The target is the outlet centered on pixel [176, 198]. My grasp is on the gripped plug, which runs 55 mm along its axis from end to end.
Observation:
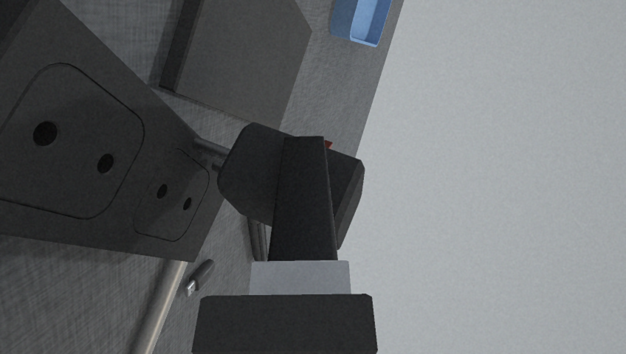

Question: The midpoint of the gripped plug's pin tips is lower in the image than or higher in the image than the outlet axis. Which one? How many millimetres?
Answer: Higher, 17.8 mm

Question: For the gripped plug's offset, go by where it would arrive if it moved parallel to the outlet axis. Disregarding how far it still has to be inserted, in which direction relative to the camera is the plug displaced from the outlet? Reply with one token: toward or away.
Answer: away

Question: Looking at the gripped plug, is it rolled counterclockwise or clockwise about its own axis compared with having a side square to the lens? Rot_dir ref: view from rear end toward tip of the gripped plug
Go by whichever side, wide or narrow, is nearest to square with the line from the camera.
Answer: Clockwise

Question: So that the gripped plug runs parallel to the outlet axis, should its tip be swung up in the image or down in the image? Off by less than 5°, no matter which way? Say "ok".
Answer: ok

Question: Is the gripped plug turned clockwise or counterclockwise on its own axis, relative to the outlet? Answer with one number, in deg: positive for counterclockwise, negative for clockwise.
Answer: -5

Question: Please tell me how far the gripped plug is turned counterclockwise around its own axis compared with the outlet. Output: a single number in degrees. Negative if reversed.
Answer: -5

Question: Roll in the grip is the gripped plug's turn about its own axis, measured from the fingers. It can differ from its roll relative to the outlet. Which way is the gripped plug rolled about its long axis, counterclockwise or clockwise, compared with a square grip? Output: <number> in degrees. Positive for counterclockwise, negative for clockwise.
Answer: 17
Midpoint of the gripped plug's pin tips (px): [205, 154]
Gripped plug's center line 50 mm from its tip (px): [336, 206]
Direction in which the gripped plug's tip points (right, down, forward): [-0.91, -0.35, 0.22]
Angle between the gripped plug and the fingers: 66°
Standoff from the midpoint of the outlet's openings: 2.6 mm
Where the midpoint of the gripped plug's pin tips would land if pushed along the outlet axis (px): [199, 152]
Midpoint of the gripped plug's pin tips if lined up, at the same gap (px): [182, 201]
